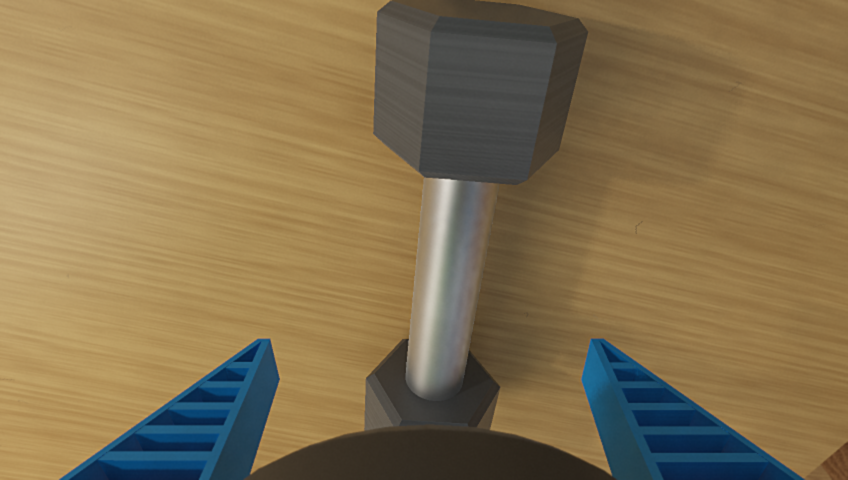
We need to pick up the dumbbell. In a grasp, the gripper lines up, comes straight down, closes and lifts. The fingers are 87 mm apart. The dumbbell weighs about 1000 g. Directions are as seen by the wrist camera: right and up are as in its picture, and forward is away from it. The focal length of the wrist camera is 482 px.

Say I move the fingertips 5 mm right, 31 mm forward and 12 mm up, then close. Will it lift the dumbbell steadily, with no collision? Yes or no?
No

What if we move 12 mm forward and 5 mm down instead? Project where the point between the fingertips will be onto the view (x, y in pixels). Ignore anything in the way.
(429, 367)

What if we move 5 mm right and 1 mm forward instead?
(449, 357)
